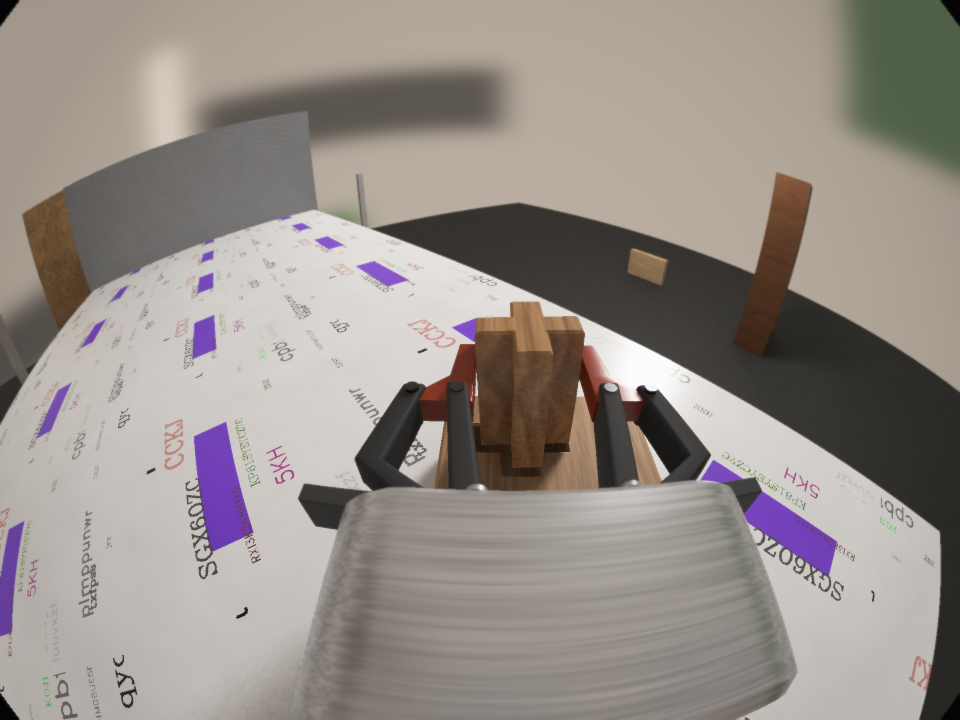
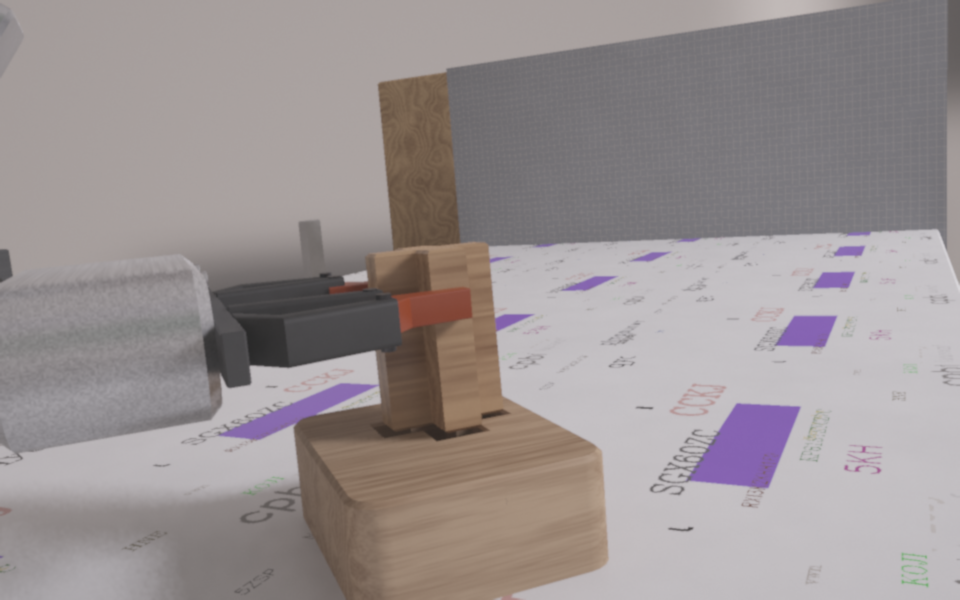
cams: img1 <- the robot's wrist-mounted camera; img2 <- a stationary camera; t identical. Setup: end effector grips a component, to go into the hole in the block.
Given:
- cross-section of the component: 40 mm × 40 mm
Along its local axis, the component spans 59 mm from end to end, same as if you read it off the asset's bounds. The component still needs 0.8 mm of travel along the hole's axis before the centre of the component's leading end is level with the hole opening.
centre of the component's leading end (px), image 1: (524, 435)
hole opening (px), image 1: (519, 437)
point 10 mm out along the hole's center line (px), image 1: (520, 422)
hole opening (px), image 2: (440, 419)
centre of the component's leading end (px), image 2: (443, 418)
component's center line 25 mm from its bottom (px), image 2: (436, 347)
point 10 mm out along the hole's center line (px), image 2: (437, 391)
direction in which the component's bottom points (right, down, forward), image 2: [0.09, 0.99, 0.11]
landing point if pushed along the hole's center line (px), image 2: (444, 420)
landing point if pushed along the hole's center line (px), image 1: (524, 436)
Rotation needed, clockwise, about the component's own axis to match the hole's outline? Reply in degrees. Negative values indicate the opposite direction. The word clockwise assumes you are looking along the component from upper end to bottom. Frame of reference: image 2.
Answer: 0
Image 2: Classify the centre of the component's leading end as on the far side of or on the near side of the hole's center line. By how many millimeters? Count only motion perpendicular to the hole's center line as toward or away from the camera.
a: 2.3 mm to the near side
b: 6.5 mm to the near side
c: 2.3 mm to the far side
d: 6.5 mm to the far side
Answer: a
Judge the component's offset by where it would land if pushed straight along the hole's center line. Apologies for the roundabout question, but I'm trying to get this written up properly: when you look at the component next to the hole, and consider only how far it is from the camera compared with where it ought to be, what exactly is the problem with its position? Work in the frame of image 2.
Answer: It's too close to the camera
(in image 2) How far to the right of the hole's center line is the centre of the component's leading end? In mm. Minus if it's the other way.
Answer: +1.2
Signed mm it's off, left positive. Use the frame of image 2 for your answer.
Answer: -1.2 mm
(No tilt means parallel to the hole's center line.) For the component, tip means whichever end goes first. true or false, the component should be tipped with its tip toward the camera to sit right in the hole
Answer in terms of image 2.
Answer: false
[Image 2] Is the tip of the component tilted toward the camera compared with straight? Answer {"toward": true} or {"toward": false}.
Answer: {"toward": true}
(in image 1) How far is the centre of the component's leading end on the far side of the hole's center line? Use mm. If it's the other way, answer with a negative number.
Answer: +0.8
